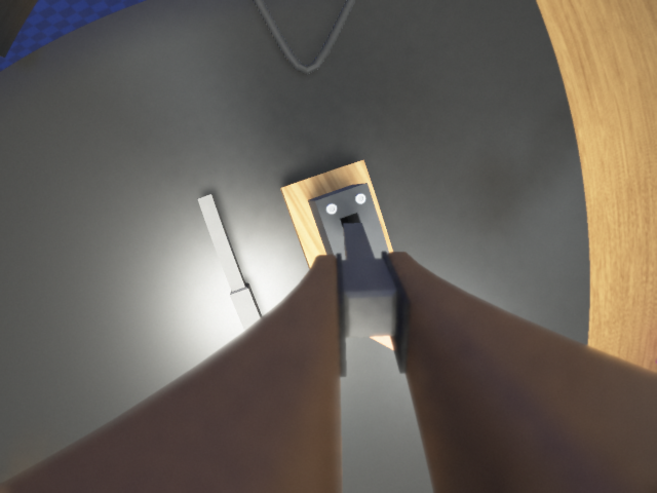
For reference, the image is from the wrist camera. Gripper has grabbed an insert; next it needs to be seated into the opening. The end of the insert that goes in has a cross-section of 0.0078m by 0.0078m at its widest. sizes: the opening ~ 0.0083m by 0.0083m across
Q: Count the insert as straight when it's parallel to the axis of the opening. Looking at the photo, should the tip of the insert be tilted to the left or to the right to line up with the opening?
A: To the left.

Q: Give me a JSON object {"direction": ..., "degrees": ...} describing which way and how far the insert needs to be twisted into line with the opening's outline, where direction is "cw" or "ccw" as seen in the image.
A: {"direction": "ccw", "degrees": 15.9}

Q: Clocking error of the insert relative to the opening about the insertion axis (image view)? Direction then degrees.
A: CW 15.9 deg

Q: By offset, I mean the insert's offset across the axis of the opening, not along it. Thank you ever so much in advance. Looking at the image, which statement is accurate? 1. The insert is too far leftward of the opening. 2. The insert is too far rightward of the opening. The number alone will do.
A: 1

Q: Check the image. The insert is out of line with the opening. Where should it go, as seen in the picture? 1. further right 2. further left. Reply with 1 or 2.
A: 1

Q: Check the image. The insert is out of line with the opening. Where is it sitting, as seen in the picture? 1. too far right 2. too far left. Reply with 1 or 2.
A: 2

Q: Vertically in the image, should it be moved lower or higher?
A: Higher

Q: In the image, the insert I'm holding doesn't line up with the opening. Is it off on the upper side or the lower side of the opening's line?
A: lower

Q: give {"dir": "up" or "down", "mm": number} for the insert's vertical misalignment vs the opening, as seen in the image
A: {"dir": "down", "mm": 3}

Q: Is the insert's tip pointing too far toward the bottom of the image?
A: No

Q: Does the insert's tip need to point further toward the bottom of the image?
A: Yes

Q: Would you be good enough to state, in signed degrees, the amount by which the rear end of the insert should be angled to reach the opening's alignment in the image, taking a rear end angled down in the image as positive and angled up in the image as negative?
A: -7.3°
